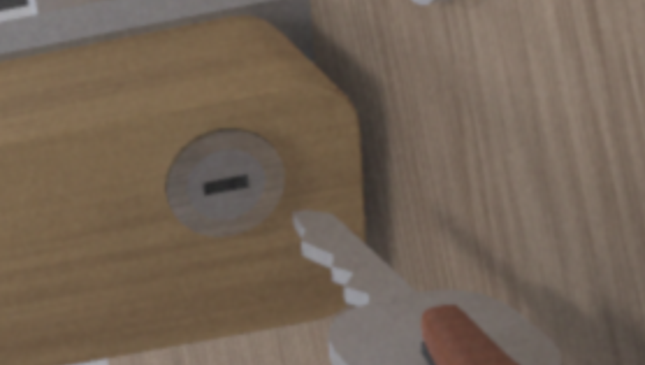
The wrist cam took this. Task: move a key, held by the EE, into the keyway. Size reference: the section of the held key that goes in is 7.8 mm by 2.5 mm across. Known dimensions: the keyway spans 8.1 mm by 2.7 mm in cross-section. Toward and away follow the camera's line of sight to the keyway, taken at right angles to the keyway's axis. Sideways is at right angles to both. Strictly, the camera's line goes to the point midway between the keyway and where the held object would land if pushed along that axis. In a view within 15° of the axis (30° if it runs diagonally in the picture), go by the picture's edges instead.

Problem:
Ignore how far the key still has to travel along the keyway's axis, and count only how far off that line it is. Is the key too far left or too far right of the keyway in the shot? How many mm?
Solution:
Right, 6.9 mm
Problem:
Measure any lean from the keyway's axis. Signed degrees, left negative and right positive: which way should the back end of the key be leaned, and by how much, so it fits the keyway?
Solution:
-5°
